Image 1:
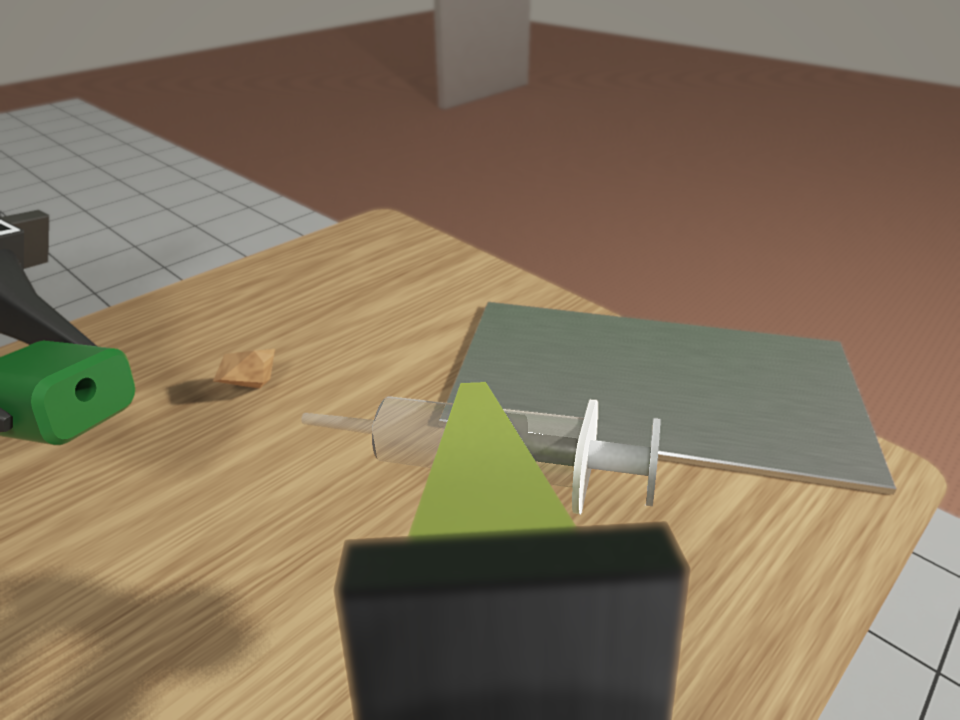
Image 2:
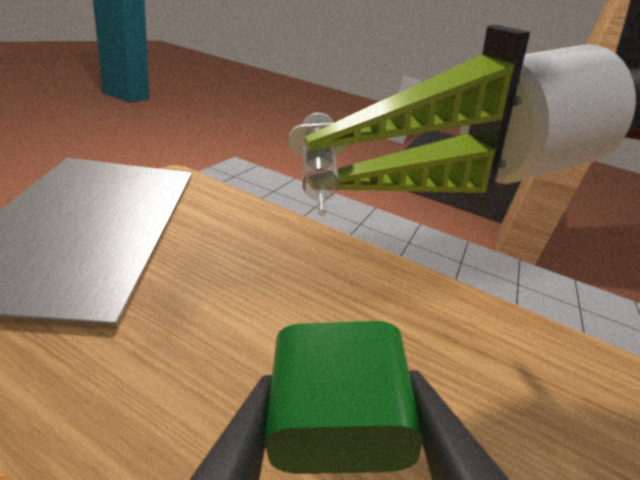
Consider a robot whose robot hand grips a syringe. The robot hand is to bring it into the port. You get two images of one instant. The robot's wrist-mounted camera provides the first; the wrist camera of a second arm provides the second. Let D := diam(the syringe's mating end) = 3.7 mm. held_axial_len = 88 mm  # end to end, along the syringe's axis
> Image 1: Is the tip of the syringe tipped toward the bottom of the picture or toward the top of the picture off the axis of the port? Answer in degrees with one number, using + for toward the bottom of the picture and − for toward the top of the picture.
0.3
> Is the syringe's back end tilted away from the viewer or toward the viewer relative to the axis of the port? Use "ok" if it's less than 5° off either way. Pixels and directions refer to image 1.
ok
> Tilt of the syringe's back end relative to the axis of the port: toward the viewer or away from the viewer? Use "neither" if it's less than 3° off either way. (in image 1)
neither
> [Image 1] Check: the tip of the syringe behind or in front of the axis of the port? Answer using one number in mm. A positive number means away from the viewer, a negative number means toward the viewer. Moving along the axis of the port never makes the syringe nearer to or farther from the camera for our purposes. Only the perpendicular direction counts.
7
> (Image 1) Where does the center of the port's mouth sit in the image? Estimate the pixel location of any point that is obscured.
[85, 389]
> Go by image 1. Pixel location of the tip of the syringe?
[304, 418]
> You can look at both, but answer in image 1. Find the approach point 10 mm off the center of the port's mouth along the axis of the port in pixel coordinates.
[114, 393]
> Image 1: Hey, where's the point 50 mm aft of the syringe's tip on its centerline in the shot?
[490, 441]
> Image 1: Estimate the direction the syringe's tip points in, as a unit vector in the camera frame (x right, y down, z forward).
[-0.96, -0.09, 0.26]
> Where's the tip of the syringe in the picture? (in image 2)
[321, 212]
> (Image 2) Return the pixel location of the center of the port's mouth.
[344, 335]
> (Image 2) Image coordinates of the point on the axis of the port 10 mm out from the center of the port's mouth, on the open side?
[343, 307]
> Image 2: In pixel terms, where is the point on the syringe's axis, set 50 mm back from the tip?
[319, 158]
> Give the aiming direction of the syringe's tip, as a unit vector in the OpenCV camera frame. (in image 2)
[0.02, 0.59, -0.80]
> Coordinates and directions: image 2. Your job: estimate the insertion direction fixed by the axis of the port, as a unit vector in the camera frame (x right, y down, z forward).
[0.00, 0.60, -0.80]
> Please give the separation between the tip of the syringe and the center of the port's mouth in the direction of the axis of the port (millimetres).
65 mm
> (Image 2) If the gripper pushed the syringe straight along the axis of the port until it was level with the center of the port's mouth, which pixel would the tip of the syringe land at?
[322, 345]
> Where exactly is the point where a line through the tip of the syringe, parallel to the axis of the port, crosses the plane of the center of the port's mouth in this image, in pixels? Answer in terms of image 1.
[107, 392]
